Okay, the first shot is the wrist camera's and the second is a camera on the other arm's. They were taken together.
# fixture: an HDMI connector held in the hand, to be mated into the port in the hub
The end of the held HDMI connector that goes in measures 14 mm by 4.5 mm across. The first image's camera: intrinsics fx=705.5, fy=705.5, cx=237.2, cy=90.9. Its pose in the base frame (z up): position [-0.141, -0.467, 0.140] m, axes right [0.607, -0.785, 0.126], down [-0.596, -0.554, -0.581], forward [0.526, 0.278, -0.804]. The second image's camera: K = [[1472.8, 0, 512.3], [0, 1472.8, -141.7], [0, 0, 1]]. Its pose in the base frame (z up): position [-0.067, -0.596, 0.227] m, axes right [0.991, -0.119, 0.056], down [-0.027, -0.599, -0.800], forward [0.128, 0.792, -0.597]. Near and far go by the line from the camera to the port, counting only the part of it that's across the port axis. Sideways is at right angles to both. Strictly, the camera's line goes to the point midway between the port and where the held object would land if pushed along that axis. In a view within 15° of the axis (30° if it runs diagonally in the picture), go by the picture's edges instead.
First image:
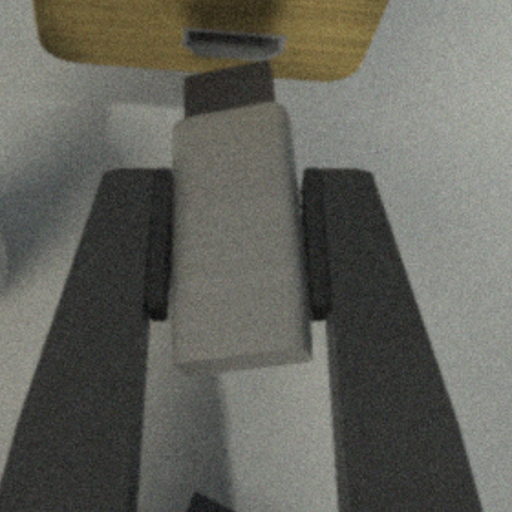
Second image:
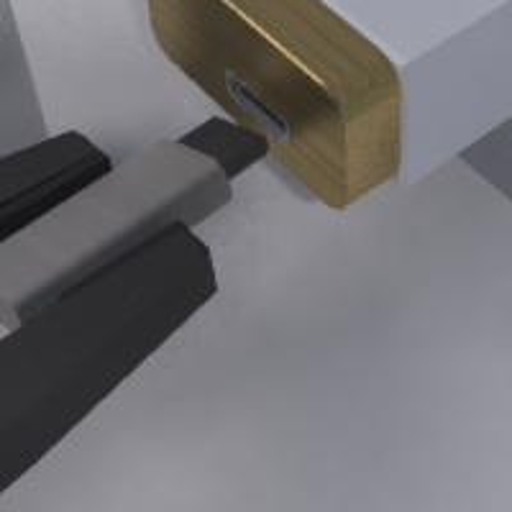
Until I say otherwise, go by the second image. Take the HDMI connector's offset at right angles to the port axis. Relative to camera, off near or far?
Far

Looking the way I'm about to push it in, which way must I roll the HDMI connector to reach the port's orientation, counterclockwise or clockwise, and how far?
Clockwise, 23°.

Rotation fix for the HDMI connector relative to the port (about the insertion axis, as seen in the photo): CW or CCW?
CW

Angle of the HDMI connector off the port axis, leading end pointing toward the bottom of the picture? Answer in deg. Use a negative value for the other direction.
-3

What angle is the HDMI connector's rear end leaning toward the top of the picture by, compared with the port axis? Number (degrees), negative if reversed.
-3
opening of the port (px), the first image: (233, 45)
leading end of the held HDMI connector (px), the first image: (229, 74)
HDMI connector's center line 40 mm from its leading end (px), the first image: (241, 325)
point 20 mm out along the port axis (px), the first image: (233, 154)
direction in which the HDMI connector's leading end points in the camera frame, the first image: [-0.05, -0.82, 0.57]
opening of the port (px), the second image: (257, 109)
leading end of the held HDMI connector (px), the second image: (244, 136)
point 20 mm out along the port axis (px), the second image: (149, 174)
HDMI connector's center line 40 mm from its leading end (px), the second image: (22, 285)
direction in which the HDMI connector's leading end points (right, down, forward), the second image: [0.68, -0.42, 0.60]
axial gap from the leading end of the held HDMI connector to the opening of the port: 2.7 mm
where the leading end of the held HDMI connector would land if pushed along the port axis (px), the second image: (258, 127)
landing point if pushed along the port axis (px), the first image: (229, 61)
